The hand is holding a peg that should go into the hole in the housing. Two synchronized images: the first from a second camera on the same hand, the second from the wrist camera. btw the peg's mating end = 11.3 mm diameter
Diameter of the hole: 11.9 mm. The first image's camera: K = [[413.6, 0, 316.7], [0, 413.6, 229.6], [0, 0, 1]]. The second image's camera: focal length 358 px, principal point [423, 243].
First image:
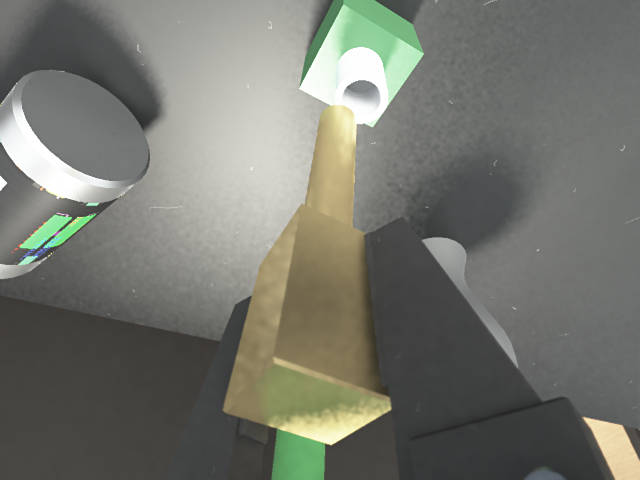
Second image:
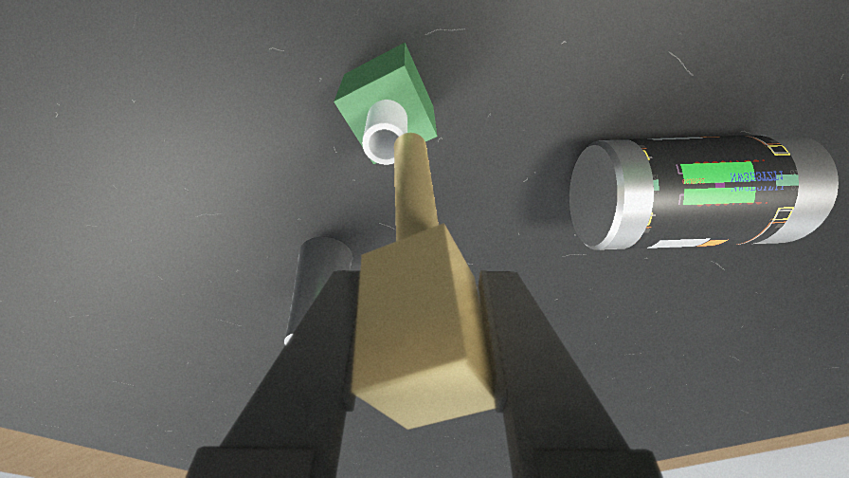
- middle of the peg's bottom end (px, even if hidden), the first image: [338, 119]
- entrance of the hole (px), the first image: [361, 99]
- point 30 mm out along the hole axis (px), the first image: [365, 153]
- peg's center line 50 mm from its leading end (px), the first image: [326, 232]
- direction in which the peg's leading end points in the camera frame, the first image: [0.09, -0.68, 0.73]
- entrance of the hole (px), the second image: [385, 144]
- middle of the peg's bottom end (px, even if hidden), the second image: [409, 145]
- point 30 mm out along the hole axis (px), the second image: [380, 194]
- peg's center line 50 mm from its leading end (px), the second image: [418, 245]
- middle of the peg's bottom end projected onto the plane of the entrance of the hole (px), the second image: [409, 142]
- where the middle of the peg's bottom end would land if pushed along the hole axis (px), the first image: [338, 116]
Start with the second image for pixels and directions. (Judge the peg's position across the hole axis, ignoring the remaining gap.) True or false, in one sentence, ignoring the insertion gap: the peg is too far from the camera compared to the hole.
False, it is not too far from the camera.
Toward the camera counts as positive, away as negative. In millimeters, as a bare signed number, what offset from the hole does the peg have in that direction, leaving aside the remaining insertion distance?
1
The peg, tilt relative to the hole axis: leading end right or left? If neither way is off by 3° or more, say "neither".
neither
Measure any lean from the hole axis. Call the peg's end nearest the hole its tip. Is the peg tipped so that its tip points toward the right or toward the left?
Its tip points toward the left.
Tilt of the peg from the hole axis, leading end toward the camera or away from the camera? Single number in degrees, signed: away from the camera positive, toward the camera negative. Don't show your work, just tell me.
-0.8
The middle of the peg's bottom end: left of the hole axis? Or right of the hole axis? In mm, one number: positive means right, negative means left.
9
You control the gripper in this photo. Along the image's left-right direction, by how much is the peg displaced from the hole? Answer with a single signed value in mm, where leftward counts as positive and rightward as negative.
-9 mm
